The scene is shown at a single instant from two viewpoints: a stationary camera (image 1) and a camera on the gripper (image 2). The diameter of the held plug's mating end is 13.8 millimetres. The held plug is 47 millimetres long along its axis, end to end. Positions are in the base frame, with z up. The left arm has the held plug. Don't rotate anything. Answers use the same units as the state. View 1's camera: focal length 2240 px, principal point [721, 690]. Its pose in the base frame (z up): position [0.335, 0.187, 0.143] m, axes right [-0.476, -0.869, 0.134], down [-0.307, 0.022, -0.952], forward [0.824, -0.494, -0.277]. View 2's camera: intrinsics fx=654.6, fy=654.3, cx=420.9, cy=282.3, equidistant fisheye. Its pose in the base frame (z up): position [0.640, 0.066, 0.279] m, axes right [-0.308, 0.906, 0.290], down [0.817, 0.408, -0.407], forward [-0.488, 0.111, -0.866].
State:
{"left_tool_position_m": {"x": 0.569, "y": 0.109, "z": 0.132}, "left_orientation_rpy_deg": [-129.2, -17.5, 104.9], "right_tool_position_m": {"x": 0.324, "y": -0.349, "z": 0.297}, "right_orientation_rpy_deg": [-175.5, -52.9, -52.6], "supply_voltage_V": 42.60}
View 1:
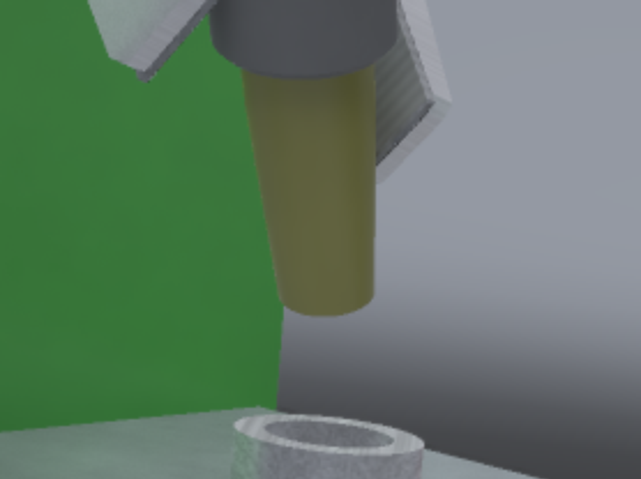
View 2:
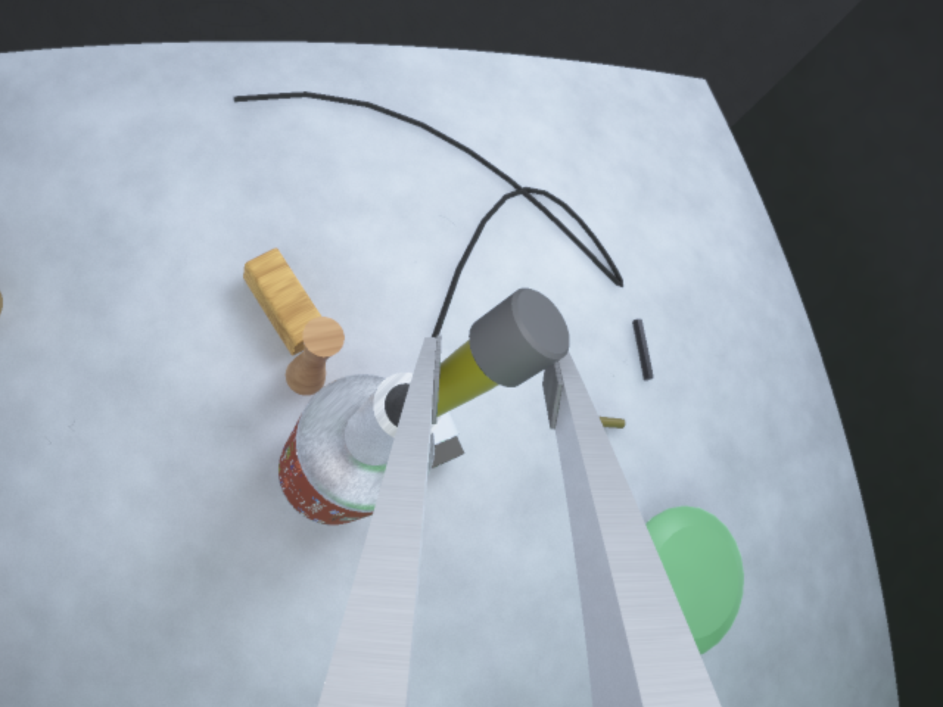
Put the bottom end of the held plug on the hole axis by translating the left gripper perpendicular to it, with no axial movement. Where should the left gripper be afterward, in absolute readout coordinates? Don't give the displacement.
{"x": 0.566, "y": 0.108, "z": 0.132}
